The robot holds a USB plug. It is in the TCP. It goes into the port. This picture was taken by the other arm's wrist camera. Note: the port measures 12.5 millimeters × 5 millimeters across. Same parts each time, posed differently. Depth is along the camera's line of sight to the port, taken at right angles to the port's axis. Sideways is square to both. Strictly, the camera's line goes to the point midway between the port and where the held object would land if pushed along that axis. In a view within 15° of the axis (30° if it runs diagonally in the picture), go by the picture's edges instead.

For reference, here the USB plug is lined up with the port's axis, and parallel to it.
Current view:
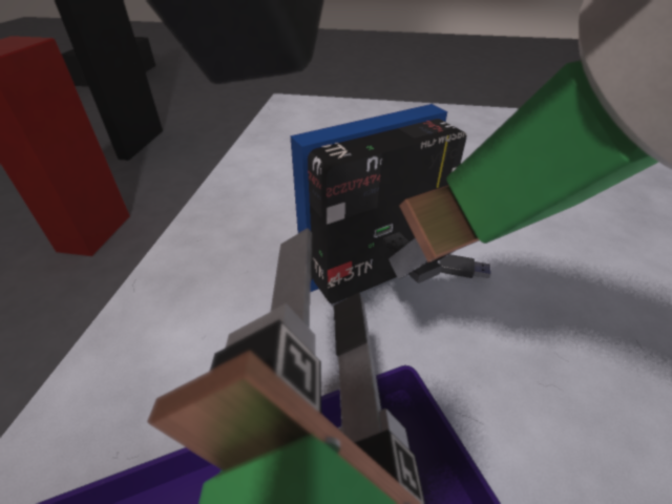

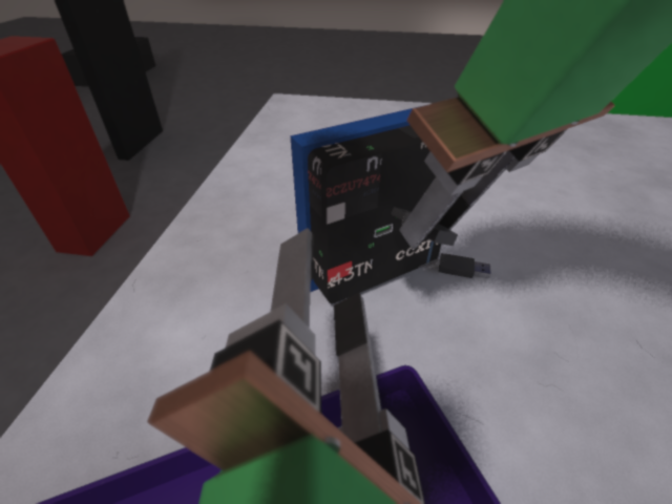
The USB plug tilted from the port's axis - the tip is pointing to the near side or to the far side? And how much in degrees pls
Far side, 5°
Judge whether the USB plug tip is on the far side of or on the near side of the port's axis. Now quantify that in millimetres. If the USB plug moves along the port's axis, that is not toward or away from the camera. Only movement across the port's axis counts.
Near side, 15 mm
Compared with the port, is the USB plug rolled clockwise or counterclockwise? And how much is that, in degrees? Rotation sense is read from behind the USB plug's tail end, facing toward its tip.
Clockwise, 28°
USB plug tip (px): (399, 212)
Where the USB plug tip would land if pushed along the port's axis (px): (388, 202)

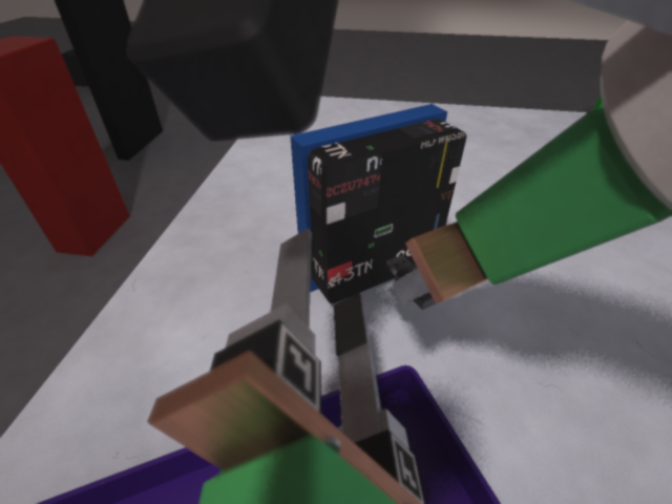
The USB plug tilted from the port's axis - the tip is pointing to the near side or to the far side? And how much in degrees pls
0°
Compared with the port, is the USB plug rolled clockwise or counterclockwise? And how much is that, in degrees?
Clockwise, 1°
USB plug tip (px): (394, 260)
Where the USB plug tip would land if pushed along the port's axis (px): (375, 241)

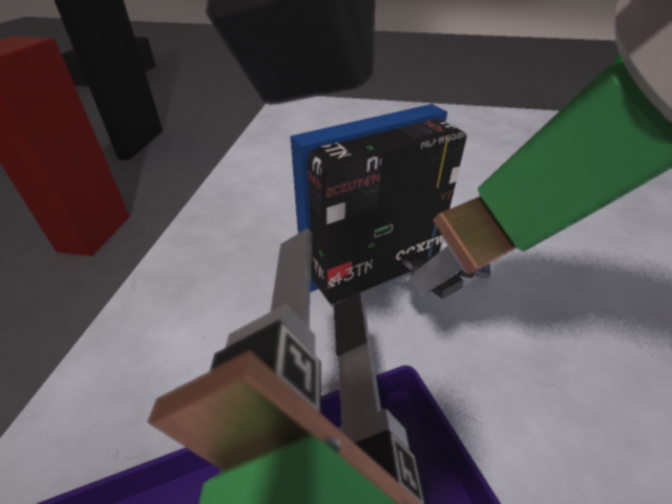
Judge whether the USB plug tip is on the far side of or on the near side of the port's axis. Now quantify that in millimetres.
Far side, 9 mm
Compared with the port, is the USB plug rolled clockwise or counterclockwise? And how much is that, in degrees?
0°
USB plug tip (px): (407, 255)
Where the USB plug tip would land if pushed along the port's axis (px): (388, 237)
